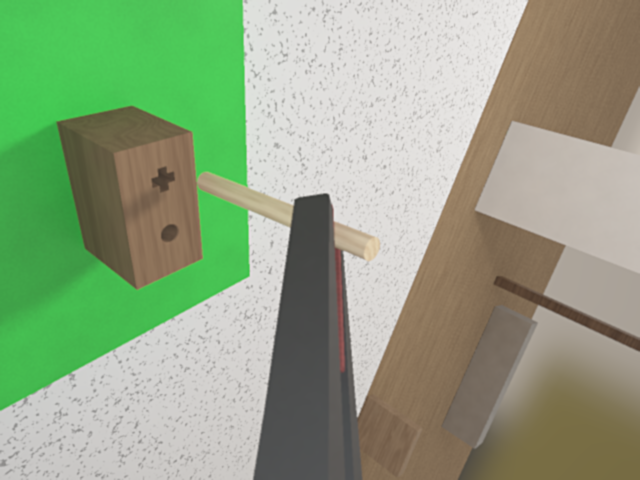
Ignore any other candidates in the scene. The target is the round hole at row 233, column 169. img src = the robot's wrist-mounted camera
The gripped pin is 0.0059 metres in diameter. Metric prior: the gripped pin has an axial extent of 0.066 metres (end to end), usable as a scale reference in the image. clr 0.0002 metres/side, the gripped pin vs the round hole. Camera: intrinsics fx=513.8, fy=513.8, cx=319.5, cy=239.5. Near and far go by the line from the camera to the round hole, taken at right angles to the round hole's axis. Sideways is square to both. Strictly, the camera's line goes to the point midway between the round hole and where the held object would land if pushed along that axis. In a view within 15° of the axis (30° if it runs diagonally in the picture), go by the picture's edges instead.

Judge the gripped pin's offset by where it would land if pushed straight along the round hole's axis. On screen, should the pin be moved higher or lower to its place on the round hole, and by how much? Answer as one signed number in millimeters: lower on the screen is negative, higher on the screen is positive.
-20.0 mm
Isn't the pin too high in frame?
Yes
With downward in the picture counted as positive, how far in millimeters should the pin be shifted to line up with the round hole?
+20.0 mm
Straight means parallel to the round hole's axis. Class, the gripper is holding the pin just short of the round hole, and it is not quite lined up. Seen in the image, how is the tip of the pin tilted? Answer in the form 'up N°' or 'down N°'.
down 3°
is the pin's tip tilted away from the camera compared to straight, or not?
yes
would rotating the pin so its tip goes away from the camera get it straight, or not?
no
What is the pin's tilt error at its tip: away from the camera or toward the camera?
The tip is off by 5° away from the camera.
